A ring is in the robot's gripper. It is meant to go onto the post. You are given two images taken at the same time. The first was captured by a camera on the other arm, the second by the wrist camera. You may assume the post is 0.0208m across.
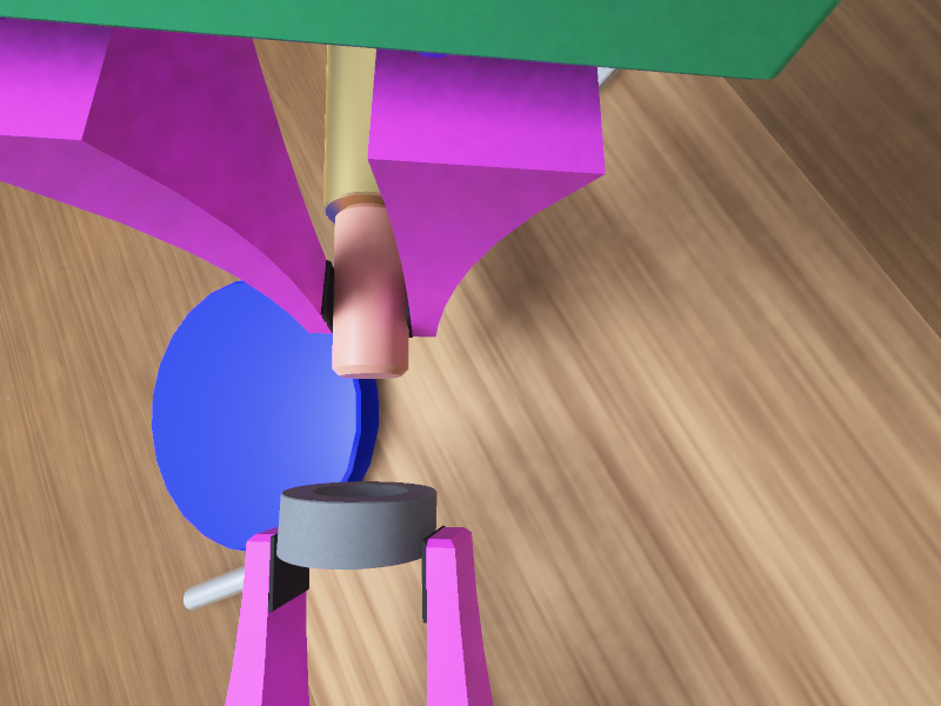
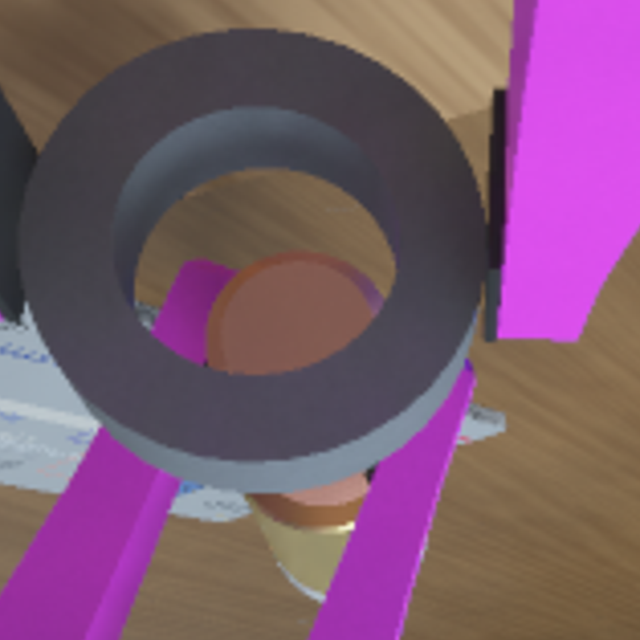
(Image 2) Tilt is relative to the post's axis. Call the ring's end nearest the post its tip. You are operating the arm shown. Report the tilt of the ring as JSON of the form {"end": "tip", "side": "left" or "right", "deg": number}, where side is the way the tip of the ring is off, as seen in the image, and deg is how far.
{"end": "tip", "side": "left", "deg": 2}
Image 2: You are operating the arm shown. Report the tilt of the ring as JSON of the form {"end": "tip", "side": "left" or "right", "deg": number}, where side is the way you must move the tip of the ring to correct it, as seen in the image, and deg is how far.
{"end": "tip", "side": "right", "deg": 2}
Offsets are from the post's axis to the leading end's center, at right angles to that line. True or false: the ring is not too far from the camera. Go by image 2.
True
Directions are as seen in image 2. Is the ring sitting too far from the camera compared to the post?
No
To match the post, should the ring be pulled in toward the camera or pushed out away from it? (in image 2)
Pushed out
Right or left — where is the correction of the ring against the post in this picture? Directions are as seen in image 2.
Right
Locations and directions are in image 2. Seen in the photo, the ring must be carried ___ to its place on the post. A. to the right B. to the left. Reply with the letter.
A
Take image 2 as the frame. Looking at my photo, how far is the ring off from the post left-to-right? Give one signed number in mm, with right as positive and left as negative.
-1.7 mm
